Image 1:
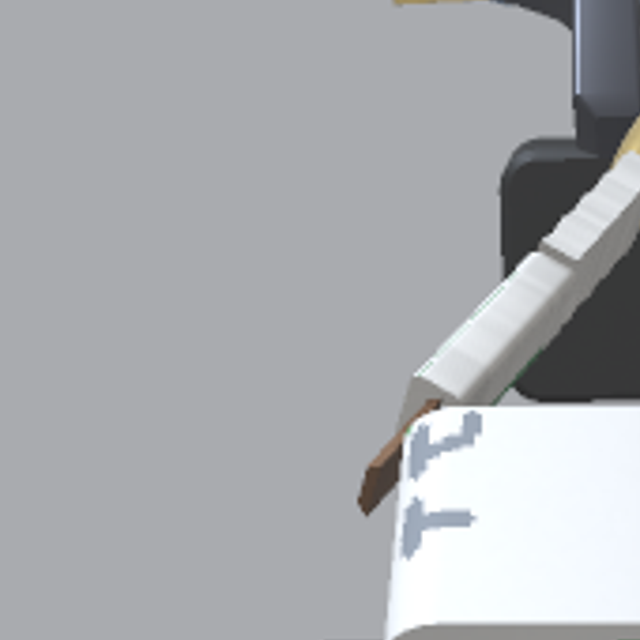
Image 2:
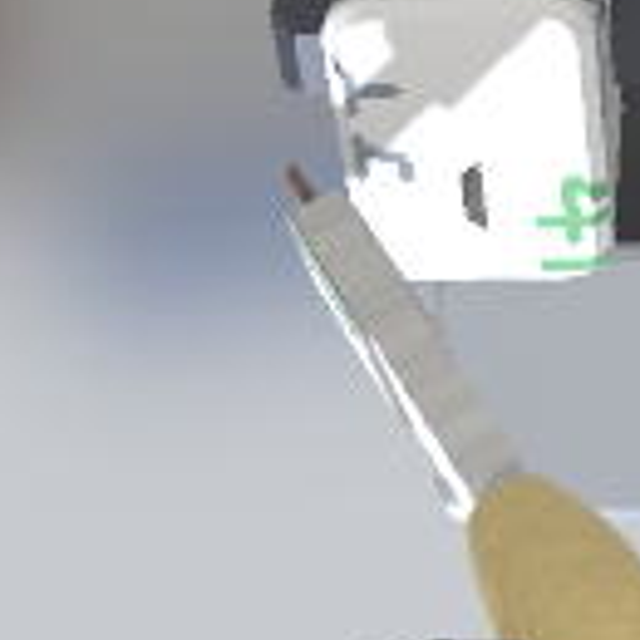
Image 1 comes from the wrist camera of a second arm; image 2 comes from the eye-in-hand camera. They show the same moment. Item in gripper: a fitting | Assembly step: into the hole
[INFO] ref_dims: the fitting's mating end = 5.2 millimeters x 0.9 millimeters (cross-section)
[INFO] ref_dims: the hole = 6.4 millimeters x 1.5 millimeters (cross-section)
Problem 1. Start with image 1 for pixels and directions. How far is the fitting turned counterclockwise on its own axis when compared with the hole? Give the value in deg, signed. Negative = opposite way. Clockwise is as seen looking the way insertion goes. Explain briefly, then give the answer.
Across its tip, its midline runs from [361, 484] to [373, 492]
Matched to the hole, that would run from [361, 486] to [374, 490]
So it's rolled about 14° counterclockwise
=> +14

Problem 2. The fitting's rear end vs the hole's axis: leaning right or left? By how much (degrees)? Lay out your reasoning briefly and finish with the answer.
Tip at [367, 488]
30 mm back along its center line: [570, 264]
If it were straight, that would be at [402, 180]
The difference has a component of 172.9 px right
At about 12.66 px/mm, that's 172.9 / 12.66 = 13.7 mm
Its rear end leans asin(13.7 / 30) = 27° that way, so its tip points left
=> 27° right

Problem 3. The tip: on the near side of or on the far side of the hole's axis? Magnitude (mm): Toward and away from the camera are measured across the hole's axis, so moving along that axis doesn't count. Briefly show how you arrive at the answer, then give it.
Tip at [367, 488], hole at [545, 482]
Gap along the axis ≈ 0.5 mm
Pushed straight in, it lands at [367, 495]
Its miss has a component of 21.3 px to the far side
Scale that way ≈ 9.76 px/mm
Offset = 21.3 / 9.76 = 2.2 mm
=> 2.2 mm to the far side

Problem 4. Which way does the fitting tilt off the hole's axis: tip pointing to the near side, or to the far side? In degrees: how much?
10° to the near side
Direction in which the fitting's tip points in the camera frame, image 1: [-0.44, 0.41, -0.80]
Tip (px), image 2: [300, 192]
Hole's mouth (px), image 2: [473, 196]
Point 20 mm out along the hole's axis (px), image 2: [440, 410]
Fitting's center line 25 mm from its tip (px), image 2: [416, 369]
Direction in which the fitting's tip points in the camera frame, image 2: [-0.44, -0.34, 0.83]
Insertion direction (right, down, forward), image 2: [0.00, -0.57, 0.82]
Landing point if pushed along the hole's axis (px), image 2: [302, 186]

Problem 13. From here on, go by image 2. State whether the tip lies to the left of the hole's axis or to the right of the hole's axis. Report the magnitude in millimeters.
11.4 mm left

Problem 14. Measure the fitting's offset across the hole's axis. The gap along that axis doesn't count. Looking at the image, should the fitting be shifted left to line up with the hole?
No
